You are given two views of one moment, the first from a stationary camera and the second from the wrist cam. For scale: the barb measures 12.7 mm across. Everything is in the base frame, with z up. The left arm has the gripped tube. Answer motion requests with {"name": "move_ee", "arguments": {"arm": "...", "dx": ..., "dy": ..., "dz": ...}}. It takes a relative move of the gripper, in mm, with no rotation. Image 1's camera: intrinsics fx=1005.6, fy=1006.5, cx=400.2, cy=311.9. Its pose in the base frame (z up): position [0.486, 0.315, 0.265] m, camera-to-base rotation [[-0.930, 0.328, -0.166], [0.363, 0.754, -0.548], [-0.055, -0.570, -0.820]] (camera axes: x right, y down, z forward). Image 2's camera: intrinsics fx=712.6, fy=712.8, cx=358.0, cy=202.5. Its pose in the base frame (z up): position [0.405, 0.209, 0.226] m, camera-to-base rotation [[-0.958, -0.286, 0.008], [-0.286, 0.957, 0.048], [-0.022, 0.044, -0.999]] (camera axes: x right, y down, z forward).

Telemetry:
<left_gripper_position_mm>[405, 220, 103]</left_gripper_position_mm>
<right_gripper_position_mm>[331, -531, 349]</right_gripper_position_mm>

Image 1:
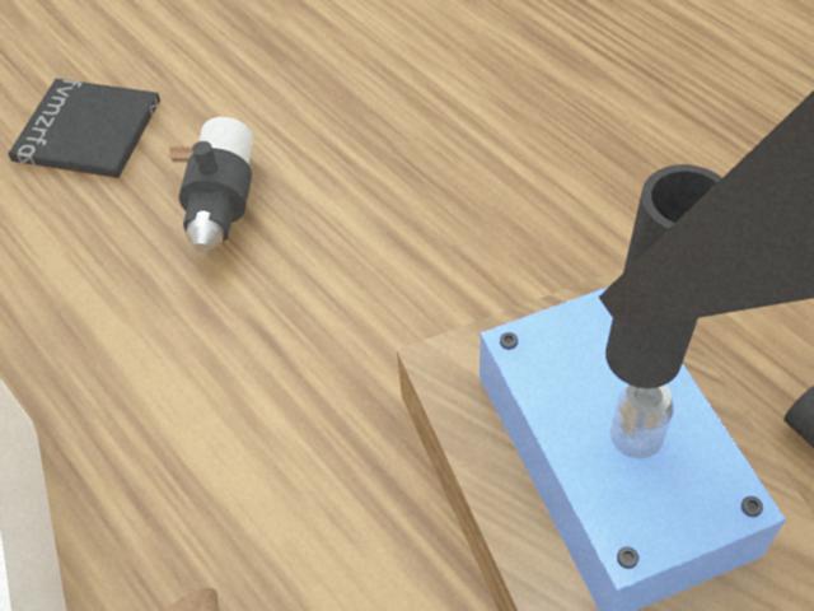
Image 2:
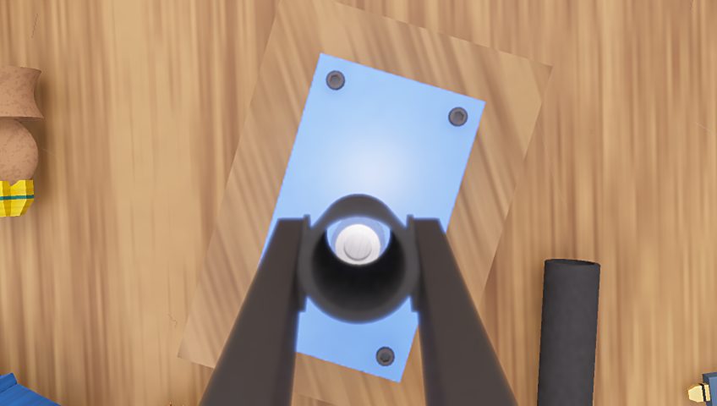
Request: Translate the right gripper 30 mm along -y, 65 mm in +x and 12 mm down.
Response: {"name": "move_ee", "arguments": {"arm": "right", "dx": 65, "dy": -30, "dz": -12}}
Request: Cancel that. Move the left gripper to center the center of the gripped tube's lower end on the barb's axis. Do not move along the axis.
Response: {"name": "move_ee", "arguments": {"arm": "left", "dx": -1, "dy": 4, "dz": 0}}
